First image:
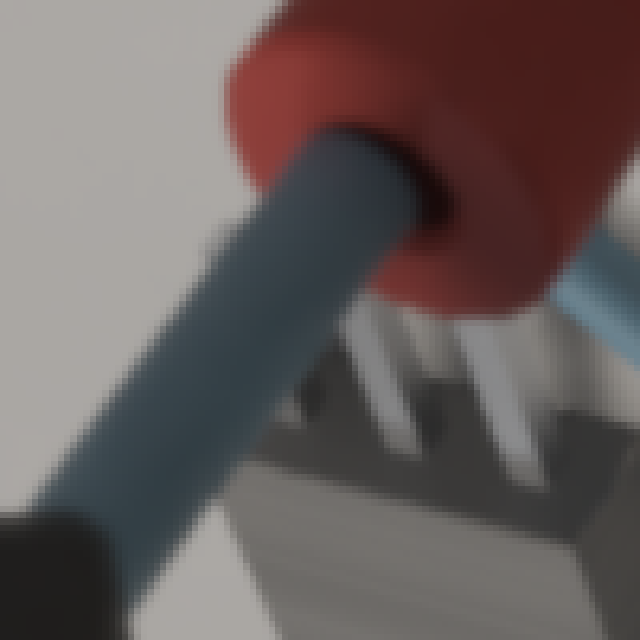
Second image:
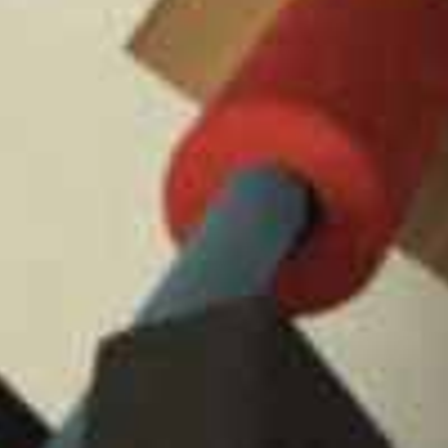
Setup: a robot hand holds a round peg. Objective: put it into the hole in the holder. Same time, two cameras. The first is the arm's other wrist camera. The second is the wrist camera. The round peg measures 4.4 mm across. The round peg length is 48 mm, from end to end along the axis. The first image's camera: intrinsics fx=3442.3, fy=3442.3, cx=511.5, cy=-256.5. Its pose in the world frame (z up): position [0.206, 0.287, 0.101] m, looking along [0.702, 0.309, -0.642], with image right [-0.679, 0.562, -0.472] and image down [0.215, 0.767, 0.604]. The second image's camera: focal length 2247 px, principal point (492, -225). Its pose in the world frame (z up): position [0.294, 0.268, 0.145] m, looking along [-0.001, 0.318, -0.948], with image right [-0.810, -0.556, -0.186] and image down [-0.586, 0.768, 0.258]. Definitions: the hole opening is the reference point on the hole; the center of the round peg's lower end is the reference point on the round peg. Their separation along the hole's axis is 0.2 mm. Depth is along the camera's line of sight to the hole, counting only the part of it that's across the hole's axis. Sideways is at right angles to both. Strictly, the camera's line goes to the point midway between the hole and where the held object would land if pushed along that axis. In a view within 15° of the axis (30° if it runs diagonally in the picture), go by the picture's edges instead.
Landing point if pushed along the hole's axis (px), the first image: (359, 179)
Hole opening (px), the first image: (383, 188)
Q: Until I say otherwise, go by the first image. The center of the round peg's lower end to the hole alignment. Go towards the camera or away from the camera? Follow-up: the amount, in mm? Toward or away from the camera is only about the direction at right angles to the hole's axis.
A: Towards, 0.4 mm
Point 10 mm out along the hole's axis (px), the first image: (220, 415)
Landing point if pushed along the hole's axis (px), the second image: (267, 198)
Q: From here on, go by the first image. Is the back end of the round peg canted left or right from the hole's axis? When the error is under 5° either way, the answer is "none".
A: none
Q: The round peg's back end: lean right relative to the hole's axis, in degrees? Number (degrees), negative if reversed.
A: -0.1
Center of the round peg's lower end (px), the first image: (356, 182)
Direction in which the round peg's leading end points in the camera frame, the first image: [0.47, -0.60, 0.64]
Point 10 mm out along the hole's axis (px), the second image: (216, 305)
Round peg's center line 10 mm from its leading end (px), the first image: (191, 408)
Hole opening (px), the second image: (274, 214)
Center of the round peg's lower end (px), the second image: (266, 200)
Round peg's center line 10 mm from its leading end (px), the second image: (209, 290)
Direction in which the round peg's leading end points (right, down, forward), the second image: [0.18, -0.26, 0.95]
